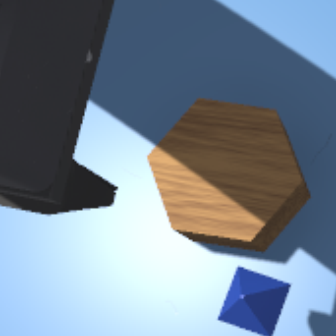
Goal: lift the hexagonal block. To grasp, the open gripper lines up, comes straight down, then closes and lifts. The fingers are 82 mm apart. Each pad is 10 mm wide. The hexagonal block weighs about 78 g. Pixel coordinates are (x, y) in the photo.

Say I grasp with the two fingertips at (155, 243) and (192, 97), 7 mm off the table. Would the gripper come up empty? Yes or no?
Yes
